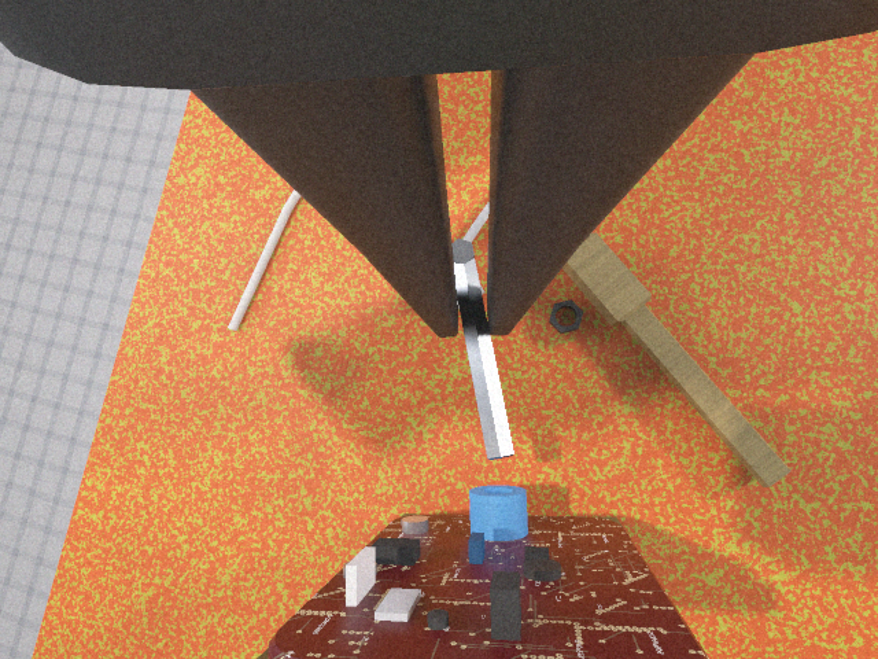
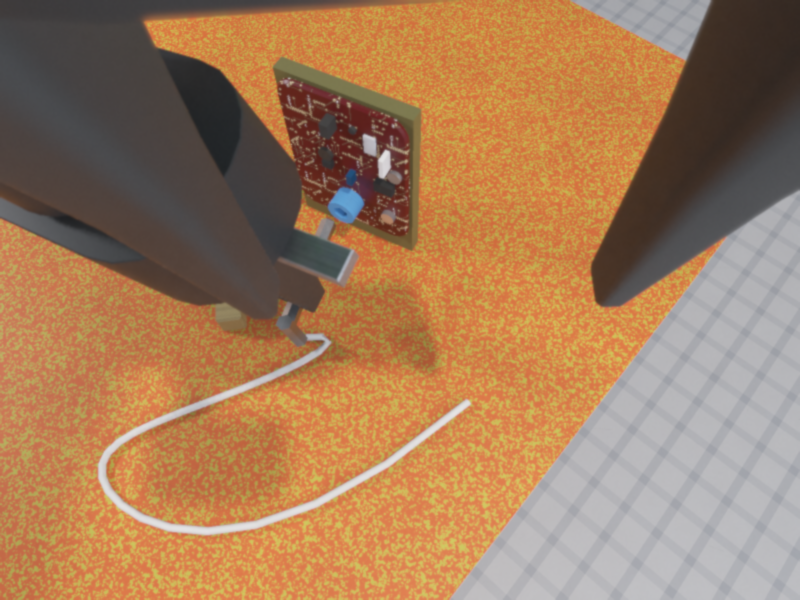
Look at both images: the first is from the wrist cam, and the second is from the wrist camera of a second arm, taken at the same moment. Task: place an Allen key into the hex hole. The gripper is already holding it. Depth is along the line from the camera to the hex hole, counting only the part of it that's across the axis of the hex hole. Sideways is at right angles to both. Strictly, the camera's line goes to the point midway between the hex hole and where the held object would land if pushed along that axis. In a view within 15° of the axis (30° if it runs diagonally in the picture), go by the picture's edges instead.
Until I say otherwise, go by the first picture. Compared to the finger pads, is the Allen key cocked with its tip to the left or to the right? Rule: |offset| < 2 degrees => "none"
right

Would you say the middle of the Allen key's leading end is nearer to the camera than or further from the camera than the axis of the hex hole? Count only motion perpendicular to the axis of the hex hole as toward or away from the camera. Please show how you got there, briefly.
The first picture: tip at (500, 458), hex hole at (497, 490)
The second picture: tip at (329, 221), hex hole at (340, 213)
Let g be the gap along the axis, d the offset away from the first picture's camera, and s the offset to the right in the first picture
s ≈ 1.2 mm
In the first picture it looks 8.0 mm out along the axis: 0.98 g + 0.19 d = 8.0
In the second picture it looks -2.3 mm across the axis (right is positive): 0.47 d - 0.88 s = -2.3
Solving: g = 8.7 mm, d = -2.6 mm
Answer: nearer

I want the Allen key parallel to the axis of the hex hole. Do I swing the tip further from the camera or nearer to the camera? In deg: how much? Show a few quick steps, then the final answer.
If it were straight, the Allen key would be seen about 82° from end-on
It's seen about 89° from end-on
Its back end leans 89 - 82 = 7° further from the camera, so its tip points nearer to the camera
Answer: 7 degrees further

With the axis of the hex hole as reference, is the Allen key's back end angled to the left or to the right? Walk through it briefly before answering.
Tip at (500, 458)
50 mm back along its center line: (466, 279)
If it were straight, that would be at (493, 270)
The difference has a component of 28.4 px to the left
At about 3.59 px/mm, that's 28.4 / 3.59 = 7.9 mm
Its back end leans asin(7.9 / 50) = 9° that way, so its tip points to the right
Answer: left
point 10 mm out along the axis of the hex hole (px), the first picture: (496, 451)
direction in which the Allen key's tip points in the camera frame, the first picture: [0.17, 0.95, -0.25]
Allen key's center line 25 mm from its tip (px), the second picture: (311, 265)
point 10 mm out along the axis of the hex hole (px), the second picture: (330, 227)
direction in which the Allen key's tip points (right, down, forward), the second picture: [0.30, -0.89, 0.34]
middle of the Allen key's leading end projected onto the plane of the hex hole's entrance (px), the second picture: (337, 209)
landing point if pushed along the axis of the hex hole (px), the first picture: (502, 492)

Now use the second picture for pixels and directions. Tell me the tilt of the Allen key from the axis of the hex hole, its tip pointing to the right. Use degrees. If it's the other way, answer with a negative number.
-11

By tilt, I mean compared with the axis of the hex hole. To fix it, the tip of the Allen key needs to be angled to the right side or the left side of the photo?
It needs to be angled to the right side.
